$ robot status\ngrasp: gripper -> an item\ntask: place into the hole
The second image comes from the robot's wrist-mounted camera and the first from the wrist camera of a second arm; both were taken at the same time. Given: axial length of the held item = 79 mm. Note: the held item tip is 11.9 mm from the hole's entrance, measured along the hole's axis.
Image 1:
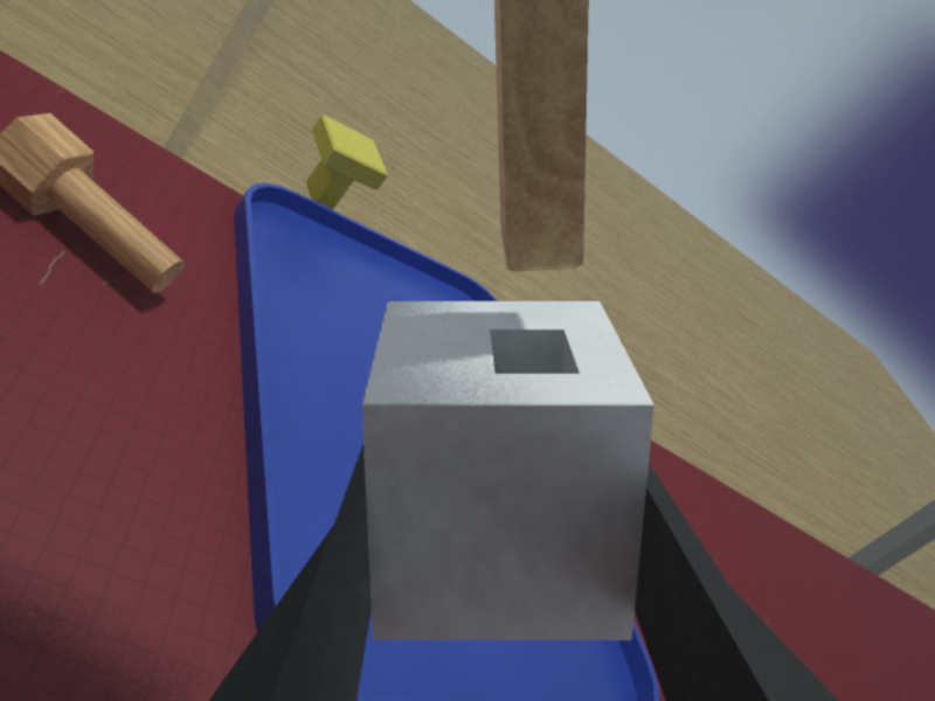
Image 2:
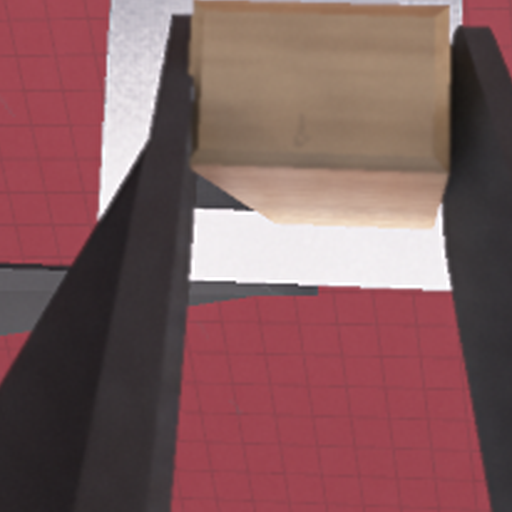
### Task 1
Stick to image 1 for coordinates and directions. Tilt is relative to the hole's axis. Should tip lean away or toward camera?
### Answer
toward

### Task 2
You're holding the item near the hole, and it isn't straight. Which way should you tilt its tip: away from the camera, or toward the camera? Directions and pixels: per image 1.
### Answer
toward

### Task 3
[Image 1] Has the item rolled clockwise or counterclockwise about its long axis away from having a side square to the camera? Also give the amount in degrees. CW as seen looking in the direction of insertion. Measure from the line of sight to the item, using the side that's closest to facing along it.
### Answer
5.1° counterclockwise

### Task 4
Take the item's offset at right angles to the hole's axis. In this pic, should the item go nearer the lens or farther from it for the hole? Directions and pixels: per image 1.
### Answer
Nearer

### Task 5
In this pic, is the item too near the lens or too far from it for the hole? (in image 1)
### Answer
Too far

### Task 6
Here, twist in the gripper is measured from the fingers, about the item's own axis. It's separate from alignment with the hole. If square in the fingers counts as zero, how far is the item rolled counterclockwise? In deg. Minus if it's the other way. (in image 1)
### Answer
0.0

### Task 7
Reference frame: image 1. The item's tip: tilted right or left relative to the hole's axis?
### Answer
right

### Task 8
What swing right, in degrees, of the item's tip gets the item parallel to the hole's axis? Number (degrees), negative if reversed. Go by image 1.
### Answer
-2.3

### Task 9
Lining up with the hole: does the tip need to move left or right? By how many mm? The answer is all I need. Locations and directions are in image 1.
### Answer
1 mm left

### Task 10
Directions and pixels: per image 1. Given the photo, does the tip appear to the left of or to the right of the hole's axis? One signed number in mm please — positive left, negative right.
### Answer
-1
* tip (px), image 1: (539, 251)
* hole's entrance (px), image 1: (531, 350)
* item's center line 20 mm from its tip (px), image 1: (538, 112)
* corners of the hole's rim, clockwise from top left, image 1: (489, 329), (564, 329), (580, 373), (494, 373)
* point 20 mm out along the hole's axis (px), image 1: (536, 209)
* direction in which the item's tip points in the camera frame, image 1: [0.05, 0.88, 0.47]
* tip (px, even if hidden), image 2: (355, 176)
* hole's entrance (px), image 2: (261, 160)
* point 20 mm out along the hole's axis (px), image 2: (268, 155)
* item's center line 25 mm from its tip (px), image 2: (347, 156)
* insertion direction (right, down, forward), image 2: [-0.02, 0.22, 0.98]
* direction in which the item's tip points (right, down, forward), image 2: [0.10, 0.27, 0.96]
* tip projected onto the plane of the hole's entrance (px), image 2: (346, 178)
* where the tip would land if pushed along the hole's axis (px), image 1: (536, 327)

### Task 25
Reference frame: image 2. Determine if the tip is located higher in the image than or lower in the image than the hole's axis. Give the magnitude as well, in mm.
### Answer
2 mm lower

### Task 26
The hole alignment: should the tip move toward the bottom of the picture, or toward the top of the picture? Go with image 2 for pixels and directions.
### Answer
up

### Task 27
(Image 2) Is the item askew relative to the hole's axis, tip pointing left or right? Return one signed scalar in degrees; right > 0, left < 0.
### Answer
6.6
